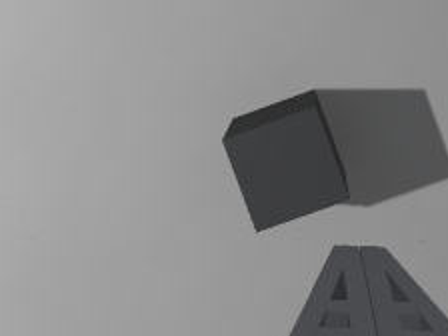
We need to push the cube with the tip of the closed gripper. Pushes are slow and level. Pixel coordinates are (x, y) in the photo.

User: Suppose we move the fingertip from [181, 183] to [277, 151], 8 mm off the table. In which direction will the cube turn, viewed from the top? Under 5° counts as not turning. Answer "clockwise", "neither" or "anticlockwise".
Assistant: neither
